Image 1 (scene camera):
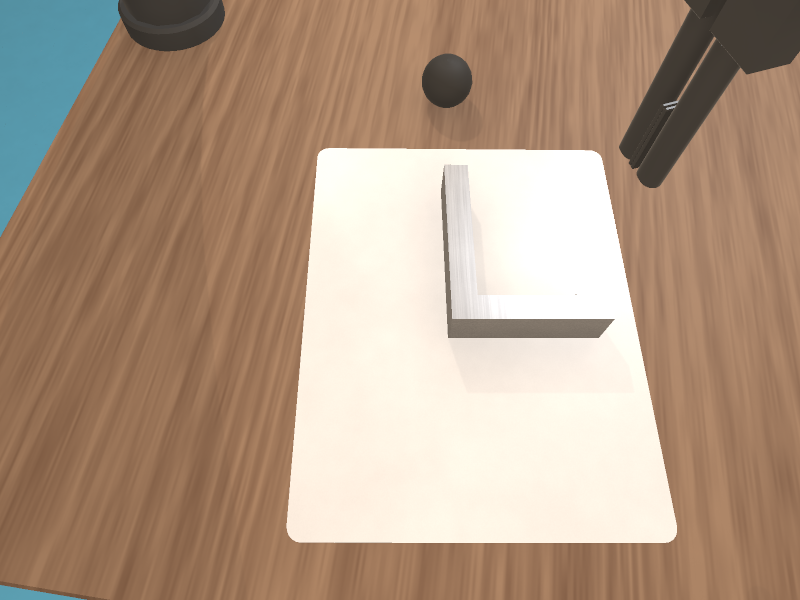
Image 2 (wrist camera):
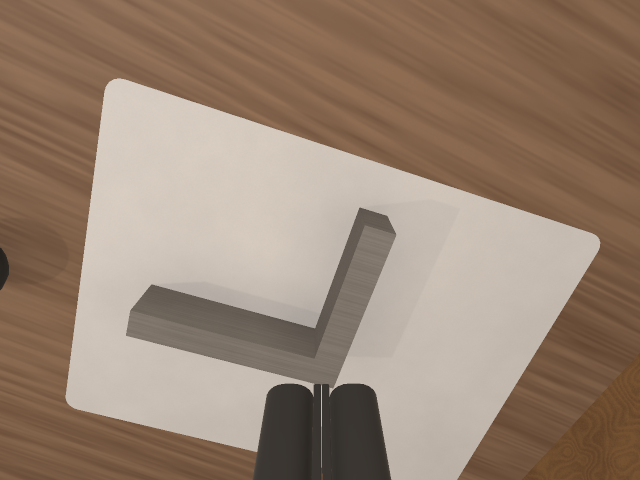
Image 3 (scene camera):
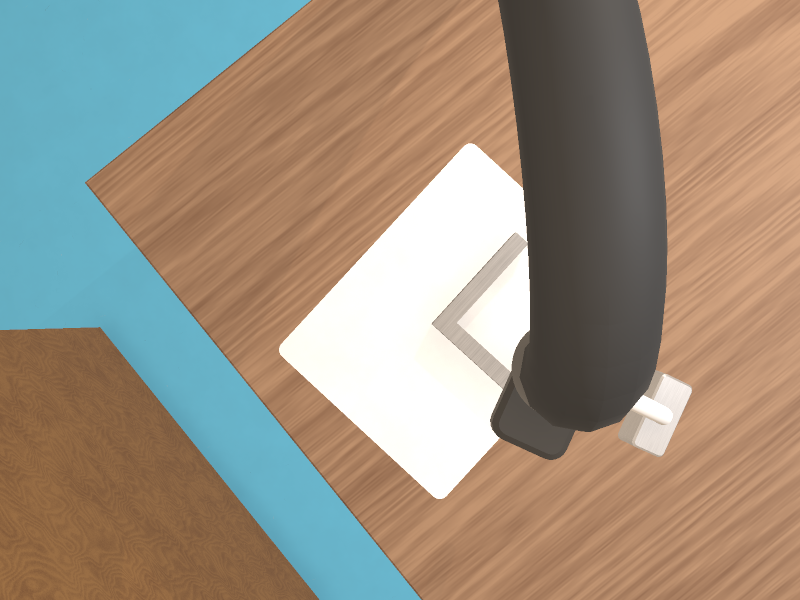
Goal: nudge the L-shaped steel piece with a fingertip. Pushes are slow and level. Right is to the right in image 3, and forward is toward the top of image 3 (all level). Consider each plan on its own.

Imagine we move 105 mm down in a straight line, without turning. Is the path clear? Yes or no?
Yes

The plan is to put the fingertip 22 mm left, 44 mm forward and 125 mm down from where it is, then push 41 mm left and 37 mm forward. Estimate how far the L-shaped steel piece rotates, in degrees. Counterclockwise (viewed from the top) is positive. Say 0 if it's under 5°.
18

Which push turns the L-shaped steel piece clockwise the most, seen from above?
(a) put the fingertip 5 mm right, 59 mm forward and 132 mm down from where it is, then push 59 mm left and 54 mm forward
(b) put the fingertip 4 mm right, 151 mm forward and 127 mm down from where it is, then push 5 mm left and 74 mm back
(b)

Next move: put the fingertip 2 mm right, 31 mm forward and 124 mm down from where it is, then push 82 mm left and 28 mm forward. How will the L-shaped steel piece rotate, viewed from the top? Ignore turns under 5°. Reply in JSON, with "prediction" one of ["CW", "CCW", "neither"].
{"prediction": "CCW"}

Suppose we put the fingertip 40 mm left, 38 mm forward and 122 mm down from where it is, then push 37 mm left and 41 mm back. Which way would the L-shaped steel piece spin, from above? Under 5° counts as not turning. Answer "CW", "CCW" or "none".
none
